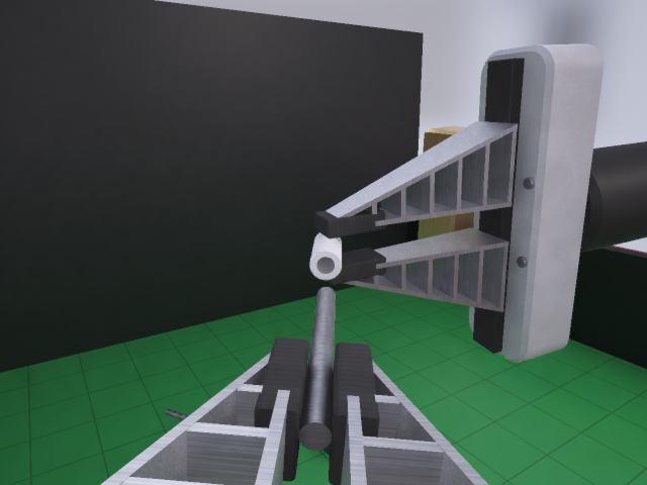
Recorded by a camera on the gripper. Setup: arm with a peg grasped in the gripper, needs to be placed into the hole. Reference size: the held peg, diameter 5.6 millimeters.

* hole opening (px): (325, 265)
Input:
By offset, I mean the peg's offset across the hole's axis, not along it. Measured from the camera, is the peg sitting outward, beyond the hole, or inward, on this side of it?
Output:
Outward
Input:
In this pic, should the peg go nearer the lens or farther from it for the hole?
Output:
Nearer
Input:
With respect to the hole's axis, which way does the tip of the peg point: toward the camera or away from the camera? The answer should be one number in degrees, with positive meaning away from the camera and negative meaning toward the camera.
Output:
0.2
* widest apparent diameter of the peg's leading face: 18 px
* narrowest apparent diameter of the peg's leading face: 17 px
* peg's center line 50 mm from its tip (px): (318, 389)
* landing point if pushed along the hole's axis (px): (327, 276)
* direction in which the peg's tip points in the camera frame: [0.03, -0.26, 0.96]
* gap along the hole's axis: 17.4 mm
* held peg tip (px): (326, 295)
